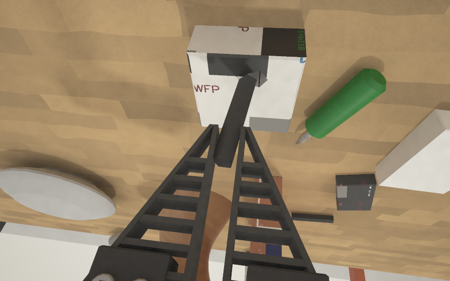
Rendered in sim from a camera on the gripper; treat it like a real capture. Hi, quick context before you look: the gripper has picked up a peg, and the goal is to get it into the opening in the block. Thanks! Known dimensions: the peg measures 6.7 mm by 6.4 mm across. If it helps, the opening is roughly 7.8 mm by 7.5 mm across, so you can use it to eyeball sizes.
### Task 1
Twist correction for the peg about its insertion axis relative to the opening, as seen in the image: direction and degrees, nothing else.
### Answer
clockwise 27°
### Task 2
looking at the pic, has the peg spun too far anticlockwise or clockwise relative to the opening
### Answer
anticlockwise
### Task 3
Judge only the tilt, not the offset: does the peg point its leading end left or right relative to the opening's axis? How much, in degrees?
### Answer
8° right
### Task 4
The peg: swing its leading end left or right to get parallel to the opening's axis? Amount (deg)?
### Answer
8° left
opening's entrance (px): (256, 79)
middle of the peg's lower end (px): (248, 81)
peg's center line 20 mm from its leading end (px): (235, 122)
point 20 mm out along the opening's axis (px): (252, 121)
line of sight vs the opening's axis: 42°
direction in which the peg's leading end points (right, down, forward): [0.26, -0.80, 0.55]
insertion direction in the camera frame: [0.13, -0.82, 0.56]
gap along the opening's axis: 0.6 mm
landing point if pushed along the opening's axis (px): (248, 79)
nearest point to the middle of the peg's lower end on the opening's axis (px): (256, 80)
